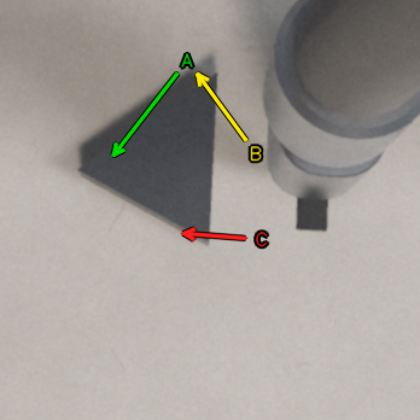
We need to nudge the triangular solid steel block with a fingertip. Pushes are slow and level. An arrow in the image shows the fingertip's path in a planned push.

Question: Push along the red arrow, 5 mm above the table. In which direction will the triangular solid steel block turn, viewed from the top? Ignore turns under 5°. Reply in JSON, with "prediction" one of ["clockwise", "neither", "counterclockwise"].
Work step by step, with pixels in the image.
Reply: The push goes from (244, 238) to (183, 233).
In the image, it goes mostly left.
The center of mass is at (168, 164).
The push's line passes below the center of mass.
Pushing left, below the center of mass, turns it clockwise.
Answer: {"prediction": "clockwise"}
